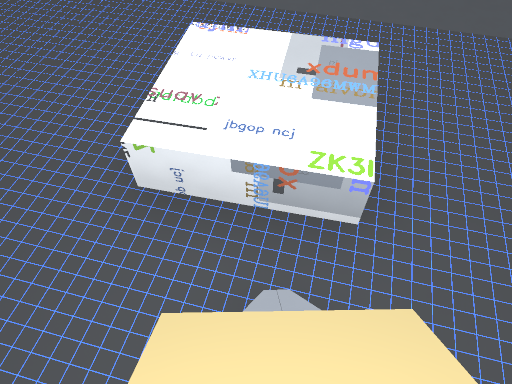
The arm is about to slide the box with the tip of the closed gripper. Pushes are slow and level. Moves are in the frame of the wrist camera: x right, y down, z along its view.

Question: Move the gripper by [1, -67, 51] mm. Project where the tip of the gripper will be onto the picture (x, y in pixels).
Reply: [272, 167]

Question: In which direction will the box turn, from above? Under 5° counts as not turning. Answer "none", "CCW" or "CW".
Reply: none

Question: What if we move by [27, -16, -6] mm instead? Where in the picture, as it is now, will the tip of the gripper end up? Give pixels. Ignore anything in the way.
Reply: [337, 274]

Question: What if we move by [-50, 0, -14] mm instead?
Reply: [158, 316]
